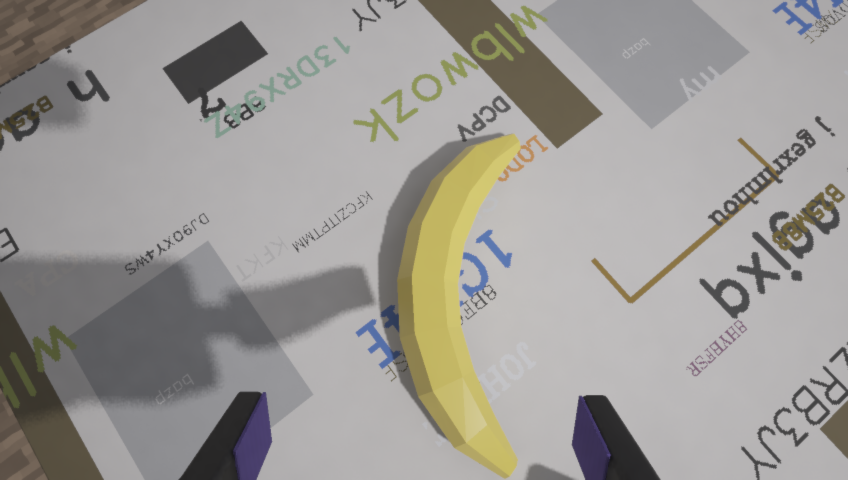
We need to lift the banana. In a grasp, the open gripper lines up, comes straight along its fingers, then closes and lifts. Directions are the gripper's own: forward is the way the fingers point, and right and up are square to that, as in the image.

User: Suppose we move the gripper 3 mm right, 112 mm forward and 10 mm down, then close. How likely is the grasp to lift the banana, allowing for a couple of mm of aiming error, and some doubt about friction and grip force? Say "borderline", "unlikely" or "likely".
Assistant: borderline

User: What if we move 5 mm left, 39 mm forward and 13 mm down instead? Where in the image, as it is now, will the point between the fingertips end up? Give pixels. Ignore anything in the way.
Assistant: (410, 374)

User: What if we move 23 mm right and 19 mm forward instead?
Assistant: (492, 379)

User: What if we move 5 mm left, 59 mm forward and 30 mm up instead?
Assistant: (410, 250)

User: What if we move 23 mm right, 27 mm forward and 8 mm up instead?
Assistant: (490, 344)

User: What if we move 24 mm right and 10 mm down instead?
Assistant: (502, 446)

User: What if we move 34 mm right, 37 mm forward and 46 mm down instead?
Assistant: (506, 448)

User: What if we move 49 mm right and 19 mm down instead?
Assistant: (580, 470)
